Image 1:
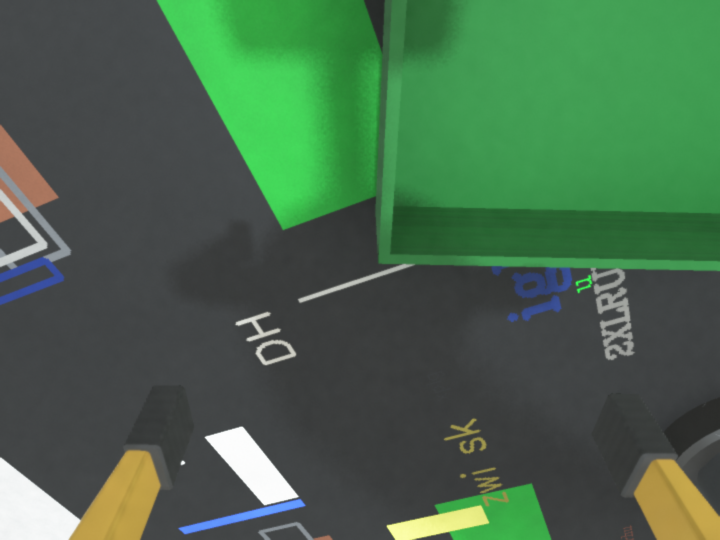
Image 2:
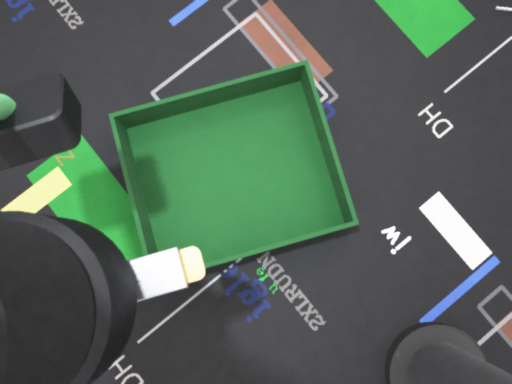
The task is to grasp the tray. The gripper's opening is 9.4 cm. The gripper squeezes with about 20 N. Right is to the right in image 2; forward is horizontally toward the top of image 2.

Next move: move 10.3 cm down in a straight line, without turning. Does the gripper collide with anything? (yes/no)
yes
